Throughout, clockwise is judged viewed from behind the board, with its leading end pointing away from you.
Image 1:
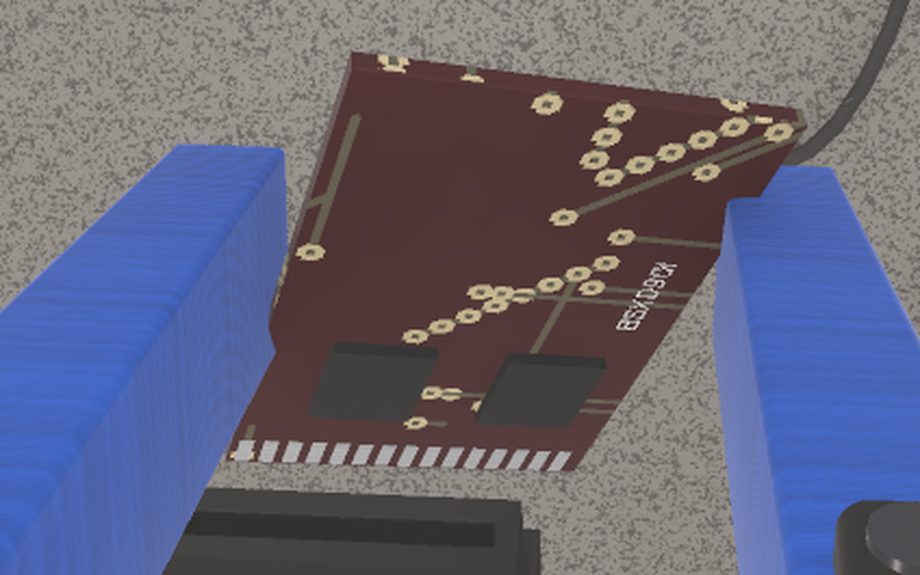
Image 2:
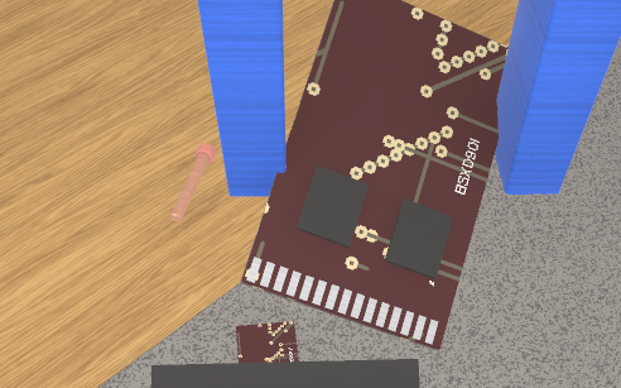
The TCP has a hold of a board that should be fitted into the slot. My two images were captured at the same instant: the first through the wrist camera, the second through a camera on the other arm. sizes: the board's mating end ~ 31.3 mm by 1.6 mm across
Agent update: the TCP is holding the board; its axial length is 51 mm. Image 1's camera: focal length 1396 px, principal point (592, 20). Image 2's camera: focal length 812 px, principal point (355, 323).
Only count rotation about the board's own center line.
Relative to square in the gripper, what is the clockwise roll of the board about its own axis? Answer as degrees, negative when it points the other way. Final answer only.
-10

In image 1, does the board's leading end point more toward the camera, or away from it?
away
